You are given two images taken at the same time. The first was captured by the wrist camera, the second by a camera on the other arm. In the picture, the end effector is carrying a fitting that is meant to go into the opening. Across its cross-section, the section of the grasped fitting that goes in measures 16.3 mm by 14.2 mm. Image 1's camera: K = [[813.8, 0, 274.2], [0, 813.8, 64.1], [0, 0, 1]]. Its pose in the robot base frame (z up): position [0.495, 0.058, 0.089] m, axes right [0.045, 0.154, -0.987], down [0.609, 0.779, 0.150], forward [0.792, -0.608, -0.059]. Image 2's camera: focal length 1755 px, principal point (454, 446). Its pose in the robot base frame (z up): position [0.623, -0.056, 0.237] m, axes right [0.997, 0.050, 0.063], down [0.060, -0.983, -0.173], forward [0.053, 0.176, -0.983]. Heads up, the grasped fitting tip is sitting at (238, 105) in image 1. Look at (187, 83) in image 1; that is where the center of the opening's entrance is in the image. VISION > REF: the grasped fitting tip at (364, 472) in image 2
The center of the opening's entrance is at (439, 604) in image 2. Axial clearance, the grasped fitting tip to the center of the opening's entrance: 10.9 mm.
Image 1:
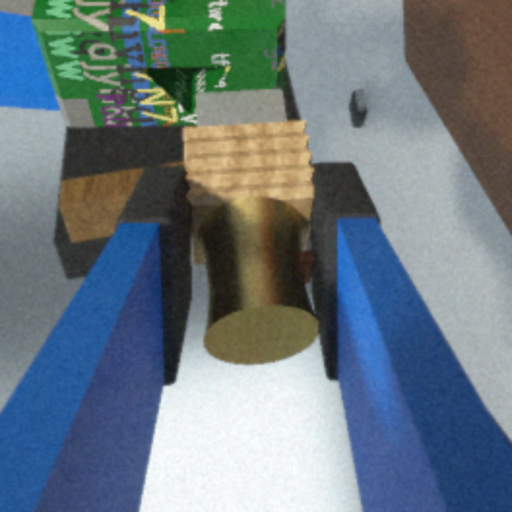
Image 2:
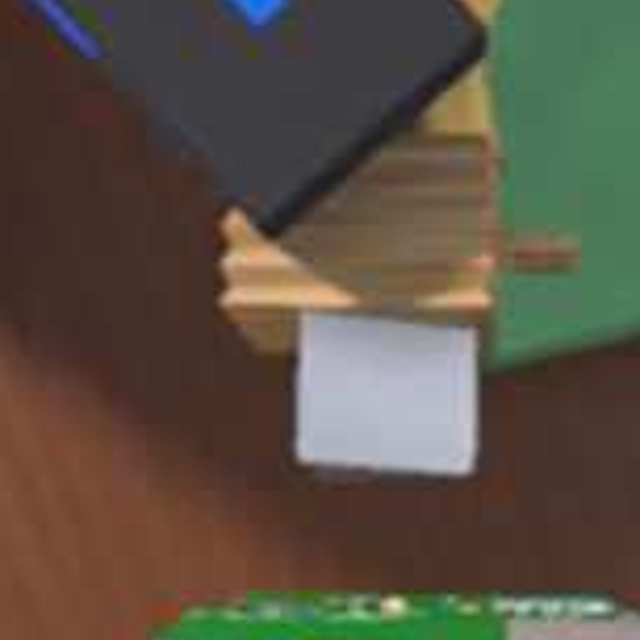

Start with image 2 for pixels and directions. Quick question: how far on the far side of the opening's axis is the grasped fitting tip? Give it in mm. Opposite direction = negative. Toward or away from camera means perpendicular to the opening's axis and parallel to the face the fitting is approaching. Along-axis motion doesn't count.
11
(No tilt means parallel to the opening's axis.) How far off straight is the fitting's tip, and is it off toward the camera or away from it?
4.6°, toward the camera
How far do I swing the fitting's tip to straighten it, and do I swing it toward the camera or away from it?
4.6°, away from the camera
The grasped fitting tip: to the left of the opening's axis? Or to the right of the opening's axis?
left
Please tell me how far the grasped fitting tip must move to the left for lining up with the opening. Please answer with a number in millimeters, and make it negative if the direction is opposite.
-6
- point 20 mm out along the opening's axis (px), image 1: (183, 165)
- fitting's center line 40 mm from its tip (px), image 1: (258, 303)
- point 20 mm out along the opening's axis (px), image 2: (443, 357)
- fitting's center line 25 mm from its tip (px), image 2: (371, 192)
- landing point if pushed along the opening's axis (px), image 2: (361, 598)
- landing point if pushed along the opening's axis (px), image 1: (238, 61)
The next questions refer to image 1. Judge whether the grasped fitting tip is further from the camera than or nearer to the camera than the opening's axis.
nearer
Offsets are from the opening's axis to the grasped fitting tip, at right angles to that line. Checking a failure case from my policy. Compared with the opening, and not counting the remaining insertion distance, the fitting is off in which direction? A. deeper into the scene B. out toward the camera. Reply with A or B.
B
